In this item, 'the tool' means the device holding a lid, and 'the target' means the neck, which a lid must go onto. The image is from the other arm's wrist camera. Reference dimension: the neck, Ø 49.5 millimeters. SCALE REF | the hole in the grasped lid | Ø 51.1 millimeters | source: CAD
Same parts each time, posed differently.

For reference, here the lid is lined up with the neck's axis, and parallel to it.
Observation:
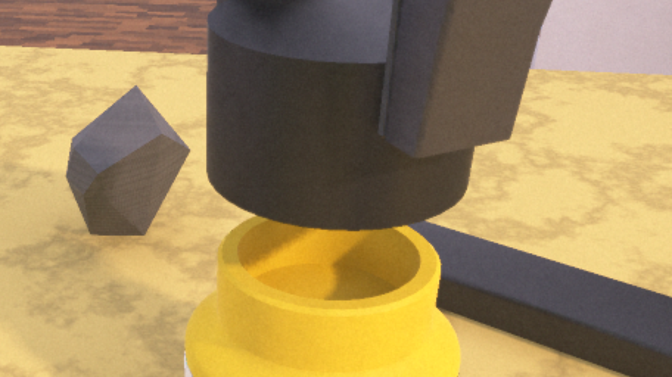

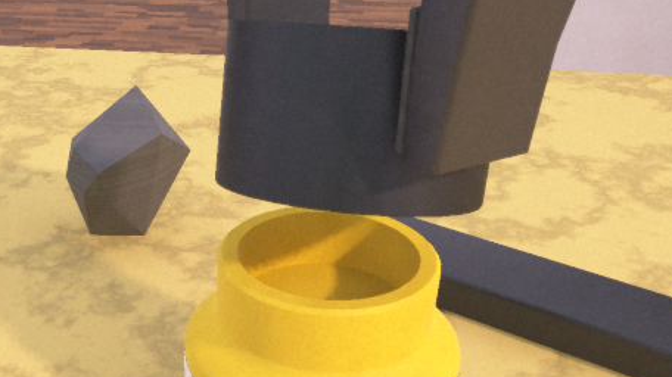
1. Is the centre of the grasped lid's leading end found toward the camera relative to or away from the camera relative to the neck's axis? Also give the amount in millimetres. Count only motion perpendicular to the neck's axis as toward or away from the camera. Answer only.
toward, 5.8 mm
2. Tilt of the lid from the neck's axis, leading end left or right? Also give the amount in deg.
left, 2°
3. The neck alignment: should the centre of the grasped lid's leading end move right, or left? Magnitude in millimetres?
left, 2.6 mm
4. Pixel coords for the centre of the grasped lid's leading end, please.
[345, 190]
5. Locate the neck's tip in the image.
[327, 252]
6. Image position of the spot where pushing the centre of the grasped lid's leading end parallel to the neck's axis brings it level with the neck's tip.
[338, 266]
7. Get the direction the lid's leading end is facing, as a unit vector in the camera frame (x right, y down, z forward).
[-0.07, 0.95, 0.30]

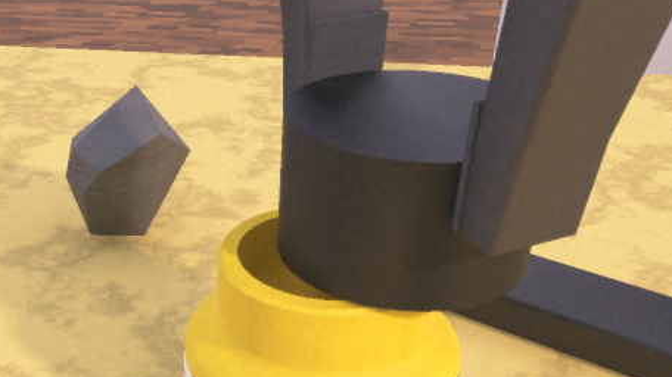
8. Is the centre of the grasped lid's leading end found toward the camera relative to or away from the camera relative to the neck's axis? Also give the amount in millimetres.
away, 3.9 mm
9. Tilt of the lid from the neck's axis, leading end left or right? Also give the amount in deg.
0°
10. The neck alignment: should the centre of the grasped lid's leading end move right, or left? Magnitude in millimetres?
left, 15.5 mm
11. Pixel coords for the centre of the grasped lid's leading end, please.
[399, 248]
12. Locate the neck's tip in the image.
[327, 252]
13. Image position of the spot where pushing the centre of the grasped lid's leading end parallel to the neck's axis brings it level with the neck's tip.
[398, 250]
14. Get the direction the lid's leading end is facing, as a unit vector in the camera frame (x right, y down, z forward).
[0.02, 0.84, 0.54]

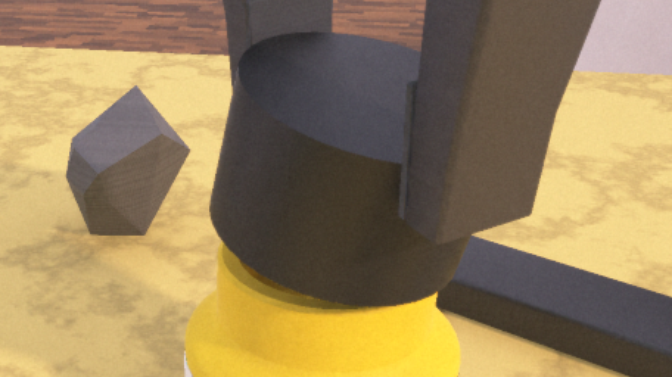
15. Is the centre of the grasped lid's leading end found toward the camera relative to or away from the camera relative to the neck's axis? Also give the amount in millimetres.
toward, 3.3 mm
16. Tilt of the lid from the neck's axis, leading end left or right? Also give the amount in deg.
left, 11°
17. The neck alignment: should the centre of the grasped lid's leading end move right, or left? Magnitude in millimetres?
left, 0.7 mm
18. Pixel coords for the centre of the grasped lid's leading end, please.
[333, 227]
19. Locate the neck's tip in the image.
[327, 252]
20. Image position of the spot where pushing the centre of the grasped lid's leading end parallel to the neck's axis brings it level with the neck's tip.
[330, 259]
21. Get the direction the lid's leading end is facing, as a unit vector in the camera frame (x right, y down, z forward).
[-0.15, 0.75, 0.64]

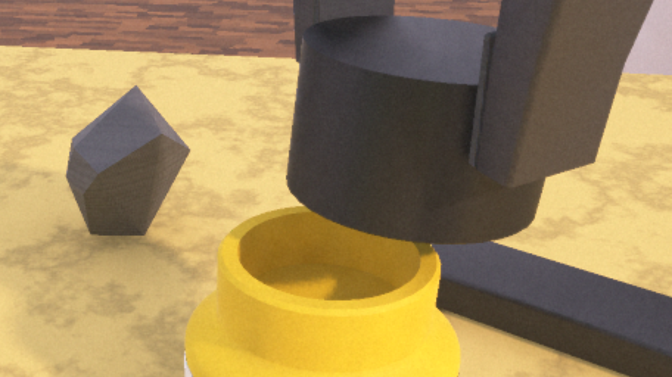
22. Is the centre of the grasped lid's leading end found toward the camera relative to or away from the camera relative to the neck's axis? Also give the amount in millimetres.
away, 10.3 mm
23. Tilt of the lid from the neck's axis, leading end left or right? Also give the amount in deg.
left, 3°
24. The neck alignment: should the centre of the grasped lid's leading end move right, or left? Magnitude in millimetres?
left, 16.0 mm
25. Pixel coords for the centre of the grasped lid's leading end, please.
[408, 191]
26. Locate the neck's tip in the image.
[327, 252]
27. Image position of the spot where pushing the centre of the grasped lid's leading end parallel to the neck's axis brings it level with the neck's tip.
[401, 237]
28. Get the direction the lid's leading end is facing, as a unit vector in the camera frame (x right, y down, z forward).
[-0.05, 0.86, 0.51]

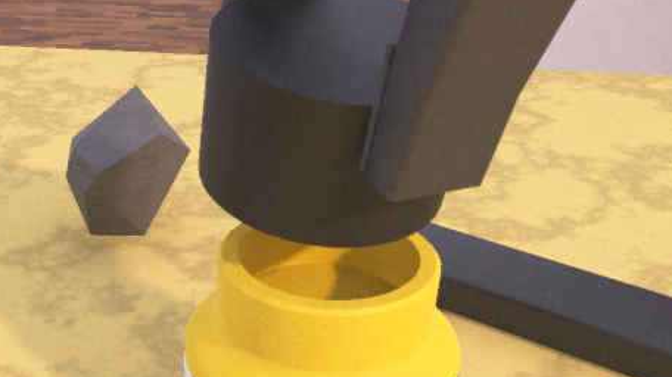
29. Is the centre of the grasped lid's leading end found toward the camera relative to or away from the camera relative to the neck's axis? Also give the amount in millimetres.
away, 8.5 mm
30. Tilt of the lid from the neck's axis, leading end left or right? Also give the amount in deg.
left, 6°
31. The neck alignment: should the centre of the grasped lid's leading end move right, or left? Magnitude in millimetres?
right, 3.2 mm
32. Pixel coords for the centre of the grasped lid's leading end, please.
[319, 175]
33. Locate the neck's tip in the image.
[327, 252]
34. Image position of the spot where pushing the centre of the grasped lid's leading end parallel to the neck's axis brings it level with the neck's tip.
[315, 233]
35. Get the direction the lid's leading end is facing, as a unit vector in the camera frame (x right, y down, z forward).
[-0.06, 0.74, 0.67]

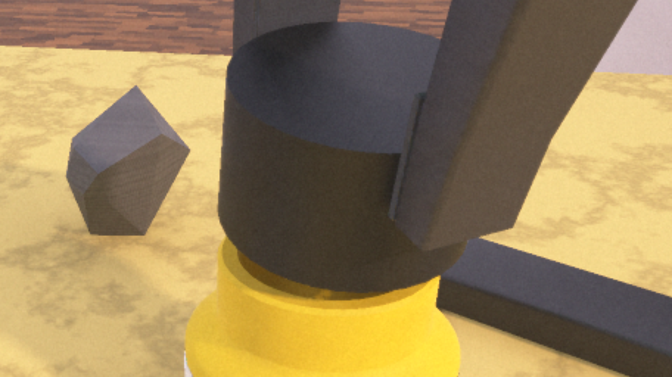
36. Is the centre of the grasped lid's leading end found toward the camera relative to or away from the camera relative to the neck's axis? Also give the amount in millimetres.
away, 1.2 mm
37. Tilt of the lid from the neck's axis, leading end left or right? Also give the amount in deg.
left, 4°
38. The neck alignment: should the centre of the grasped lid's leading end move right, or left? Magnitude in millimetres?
left, 2.2 mm
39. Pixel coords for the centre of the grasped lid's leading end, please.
[341, 214]
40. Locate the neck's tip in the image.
[327, 252]
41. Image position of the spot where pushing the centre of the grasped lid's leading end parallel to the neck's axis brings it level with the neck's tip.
[338, 250]
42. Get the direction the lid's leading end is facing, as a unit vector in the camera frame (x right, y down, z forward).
[-0.02, 0.74, 0.67]

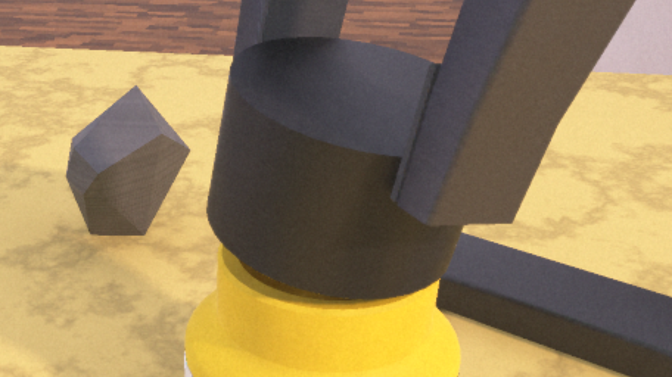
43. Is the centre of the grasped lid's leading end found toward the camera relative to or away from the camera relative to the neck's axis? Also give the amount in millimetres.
away, 0.6 mm
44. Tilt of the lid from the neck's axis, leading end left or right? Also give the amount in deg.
left, 9°
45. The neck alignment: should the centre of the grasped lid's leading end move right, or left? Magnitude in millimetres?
right, 0.4 mm
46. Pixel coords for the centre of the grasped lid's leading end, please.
[328, 225]
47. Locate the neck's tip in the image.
[327, 252]
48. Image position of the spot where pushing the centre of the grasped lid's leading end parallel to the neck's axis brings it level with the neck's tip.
[325, 250]
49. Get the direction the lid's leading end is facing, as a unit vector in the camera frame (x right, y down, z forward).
[-0.12, 0.78, 0.62]
